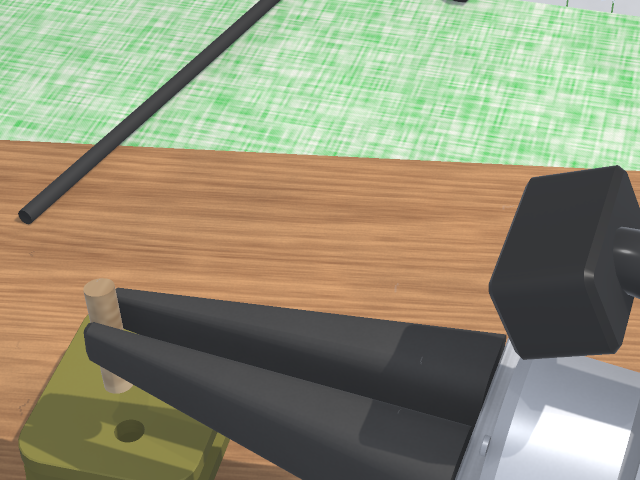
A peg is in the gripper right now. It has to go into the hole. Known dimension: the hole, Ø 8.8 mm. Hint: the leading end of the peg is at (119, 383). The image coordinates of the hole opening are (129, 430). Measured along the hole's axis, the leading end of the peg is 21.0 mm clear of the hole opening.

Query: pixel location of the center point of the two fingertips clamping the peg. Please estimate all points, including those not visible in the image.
(98, 322)
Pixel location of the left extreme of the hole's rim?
(114, 433)
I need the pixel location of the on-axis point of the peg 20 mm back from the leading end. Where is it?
(107, 326)
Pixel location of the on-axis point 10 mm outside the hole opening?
(125, 407)
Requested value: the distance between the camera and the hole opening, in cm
38.4 cm
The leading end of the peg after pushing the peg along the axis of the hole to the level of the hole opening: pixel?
(126, 435)
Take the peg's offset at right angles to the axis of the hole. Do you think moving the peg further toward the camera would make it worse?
Yes
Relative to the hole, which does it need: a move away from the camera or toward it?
away
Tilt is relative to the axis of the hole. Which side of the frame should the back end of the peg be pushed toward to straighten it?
Right
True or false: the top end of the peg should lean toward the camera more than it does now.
True
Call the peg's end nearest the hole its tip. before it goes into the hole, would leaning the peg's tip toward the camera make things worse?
yes
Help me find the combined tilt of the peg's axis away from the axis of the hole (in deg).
7
